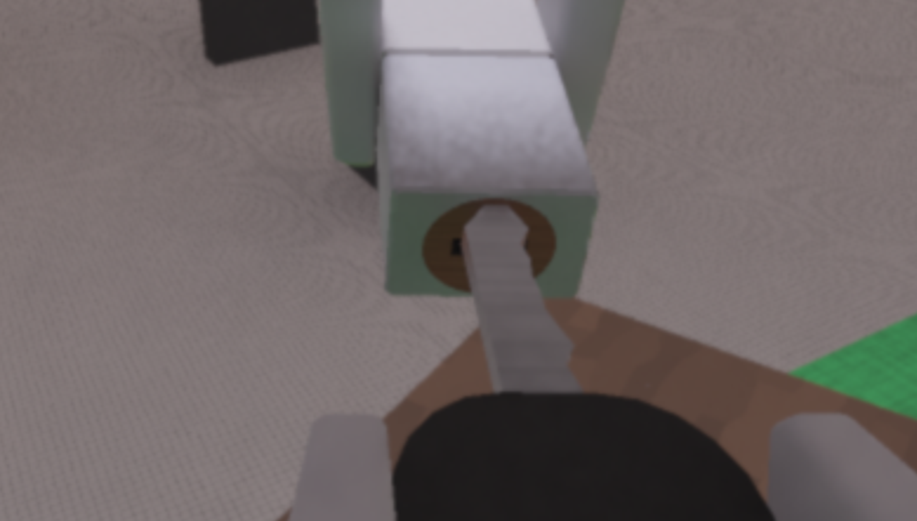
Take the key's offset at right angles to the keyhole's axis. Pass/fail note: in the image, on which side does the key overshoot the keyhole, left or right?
Right
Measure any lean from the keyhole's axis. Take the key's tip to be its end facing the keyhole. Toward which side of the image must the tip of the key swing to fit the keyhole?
Right
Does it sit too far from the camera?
No.
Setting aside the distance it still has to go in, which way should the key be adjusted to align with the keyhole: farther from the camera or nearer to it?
Farther
